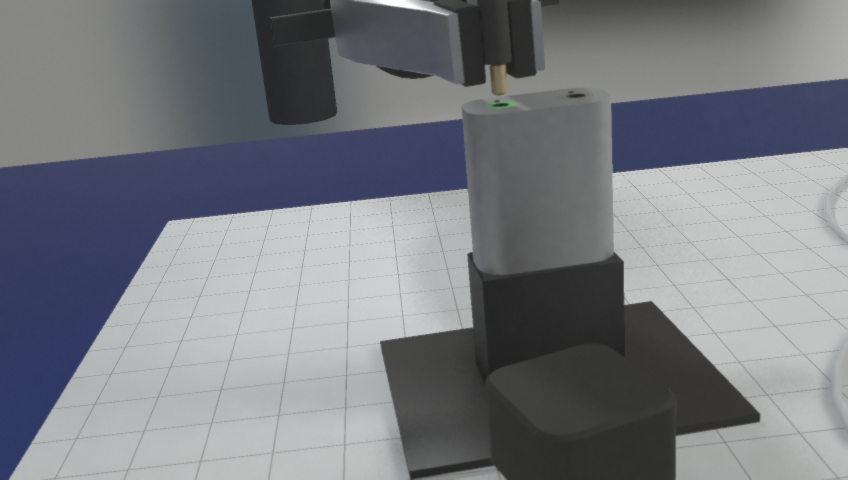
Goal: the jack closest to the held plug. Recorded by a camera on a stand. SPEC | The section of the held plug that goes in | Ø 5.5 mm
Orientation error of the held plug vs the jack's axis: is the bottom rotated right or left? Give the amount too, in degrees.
Right, 1 degree
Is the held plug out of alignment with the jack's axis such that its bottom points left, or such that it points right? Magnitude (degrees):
Right, 1 degree
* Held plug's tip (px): (499, 94)
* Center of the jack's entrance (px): (500, 105)
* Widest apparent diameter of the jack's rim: 18 px
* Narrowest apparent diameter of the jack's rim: 4 px
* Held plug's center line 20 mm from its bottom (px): (494, 35)
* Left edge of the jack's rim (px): (491, 105)
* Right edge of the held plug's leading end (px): (505, 93)
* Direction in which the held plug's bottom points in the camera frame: [0.12, 0.93, 0.36]
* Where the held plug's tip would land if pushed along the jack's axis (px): (500, 105)
